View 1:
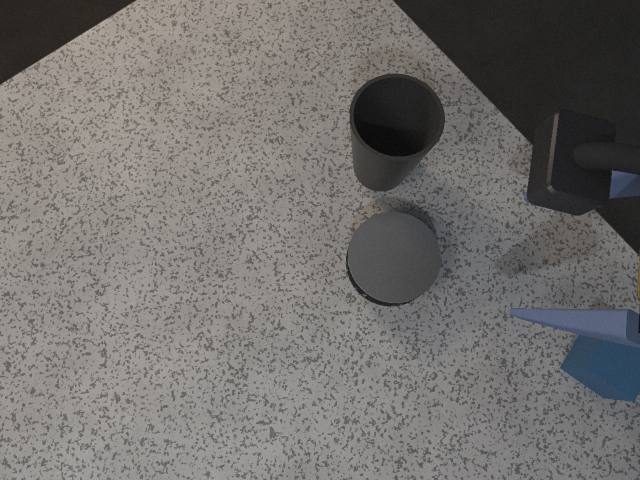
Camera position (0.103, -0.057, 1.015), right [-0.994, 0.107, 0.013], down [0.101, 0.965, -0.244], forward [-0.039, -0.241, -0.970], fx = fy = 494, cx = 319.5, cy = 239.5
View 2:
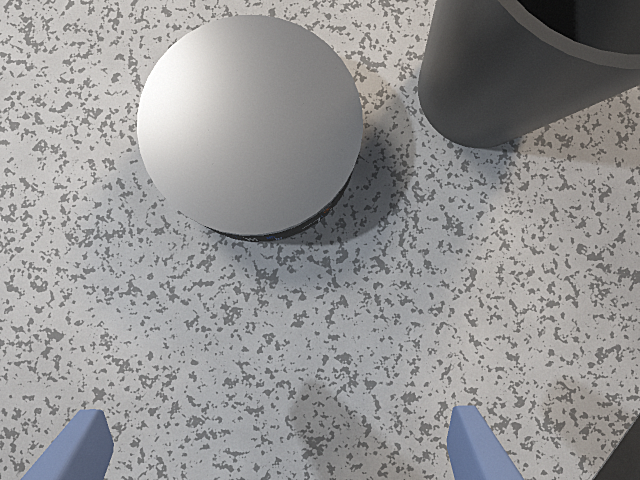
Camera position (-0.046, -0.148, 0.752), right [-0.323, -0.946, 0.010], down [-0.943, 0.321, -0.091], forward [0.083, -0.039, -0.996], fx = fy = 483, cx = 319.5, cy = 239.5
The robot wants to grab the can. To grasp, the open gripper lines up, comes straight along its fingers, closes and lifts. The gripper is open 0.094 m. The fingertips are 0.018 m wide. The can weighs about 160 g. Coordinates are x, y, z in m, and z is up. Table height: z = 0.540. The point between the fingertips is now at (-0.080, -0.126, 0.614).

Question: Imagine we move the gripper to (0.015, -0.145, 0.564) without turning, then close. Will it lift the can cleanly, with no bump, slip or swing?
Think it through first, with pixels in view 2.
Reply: Open fingertips: (139, 142) and (375, 141)
Their height above the table: 0.024 m
Way in: clear.
The fingers overlap it by 0.020 m from their tips.
Width at the pads: 0.084 m
Once gripped, the pads press on it head-on.
Weight: about 160 g
Center of mass: (255, 136)
The pads can hold that.
Answer: Yes
